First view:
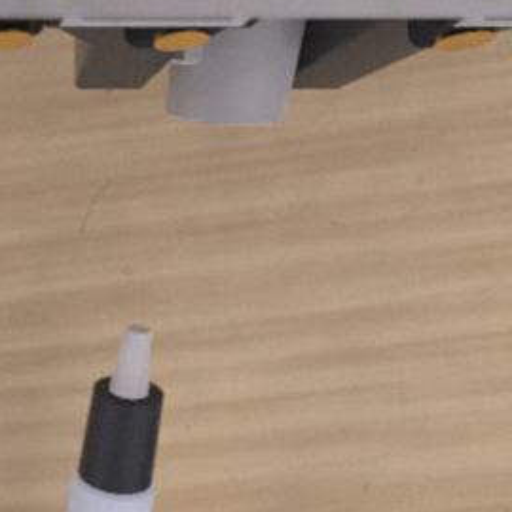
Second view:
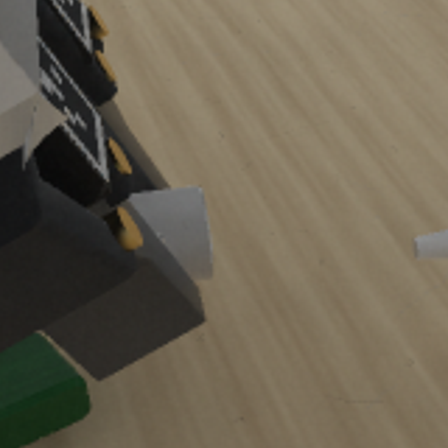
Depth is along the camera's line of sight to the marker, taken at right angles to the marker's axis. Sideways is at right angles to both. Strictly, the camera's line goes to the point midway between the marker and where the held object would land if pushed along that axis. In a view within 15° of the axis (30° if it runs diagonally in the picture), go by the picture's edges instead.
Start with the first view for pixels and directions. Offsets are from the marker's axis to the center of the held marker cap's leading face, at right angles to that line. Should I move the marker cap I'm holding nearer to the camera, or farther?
I should move it farther.

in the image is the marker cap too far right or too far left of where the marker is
too far right
